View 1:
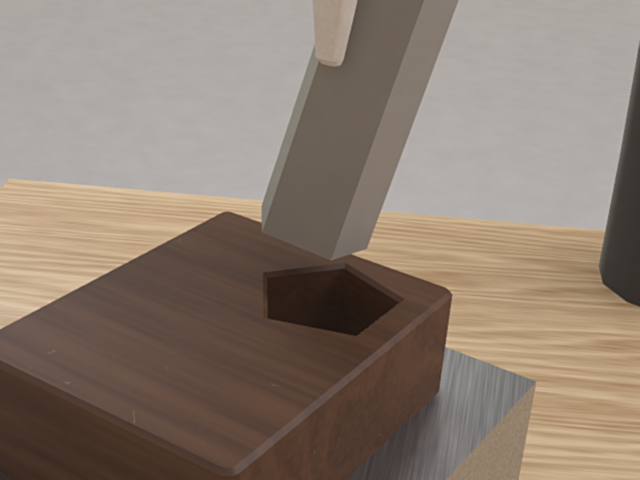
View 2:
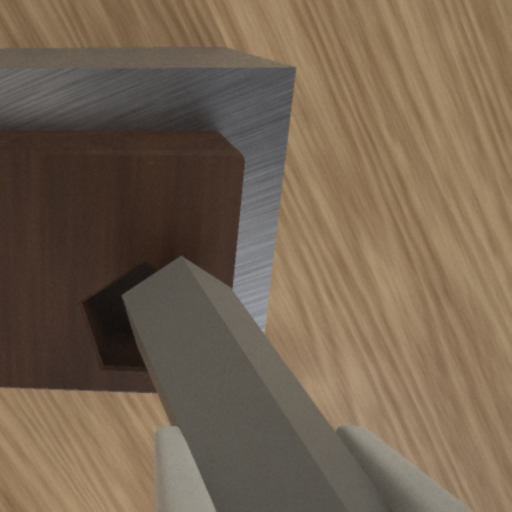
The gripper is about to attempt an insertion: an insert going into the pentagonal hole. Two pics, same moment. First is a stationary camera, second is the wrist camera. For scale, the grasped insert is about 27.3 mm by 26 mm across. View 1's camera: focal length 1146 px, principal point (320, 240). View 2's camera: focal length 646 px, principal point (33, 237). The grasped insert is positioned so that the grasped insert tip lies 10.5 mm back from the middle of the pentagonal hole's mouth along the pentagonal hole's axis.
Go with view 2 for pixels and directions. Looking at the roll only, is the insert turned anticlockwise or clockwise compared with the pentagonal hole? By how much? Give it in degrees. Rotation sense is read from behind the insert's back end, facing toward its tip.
clockwise, 1°

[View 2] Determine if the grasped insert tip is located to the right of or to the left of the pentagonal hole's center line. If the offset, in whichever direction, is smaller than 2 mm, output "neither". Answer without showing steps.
right

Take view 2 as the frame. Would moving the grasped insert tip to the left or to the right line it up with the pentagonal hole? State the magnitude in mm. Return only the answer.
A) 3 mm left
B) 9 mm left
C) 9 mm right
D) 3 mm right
B

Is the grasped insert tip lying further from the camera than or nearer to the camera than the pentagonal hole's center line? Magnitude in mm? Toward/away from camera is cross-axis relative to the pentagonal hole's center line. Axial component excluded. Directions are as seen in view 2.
nearer, 8 mm

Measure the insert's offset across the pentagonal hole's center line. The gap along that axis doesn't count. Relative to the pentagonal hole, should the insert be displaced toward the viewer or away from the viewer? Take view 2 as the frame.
Away from the viewer

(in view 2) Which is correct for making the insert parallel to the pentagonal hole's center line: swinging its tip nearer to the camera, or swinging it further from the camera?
further

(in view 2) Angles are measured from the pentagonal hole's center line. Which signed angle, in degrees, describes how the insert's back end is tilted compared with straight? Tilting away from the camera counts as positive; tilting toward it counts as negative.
+12°
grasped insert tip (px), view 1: (309, 232)
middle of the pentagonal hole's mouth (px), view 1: (326, 296)
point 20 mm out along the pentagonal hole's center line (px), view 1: (333, 217)
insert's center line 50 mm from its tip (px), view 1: (379, 29)
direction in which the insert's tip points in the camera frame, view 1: [-0.31, 0.89, 0.34]
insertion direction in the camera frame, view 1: [-0.07, 0.89, 0.44]
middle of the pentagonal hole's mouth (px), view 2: (142, 323)
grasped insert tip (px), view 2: (174, 306)
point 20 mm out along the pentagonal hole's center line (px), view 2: (147, 361)
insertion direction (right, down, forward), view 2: [0.09, -0.33, 0.94]
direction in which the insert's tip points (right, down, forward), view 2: [-0.13, -0.47, 0.87]
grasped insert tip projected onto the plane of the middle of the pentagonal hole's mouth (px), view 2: (170, 289)
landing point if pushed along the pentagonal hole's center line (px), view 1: (306, 272)
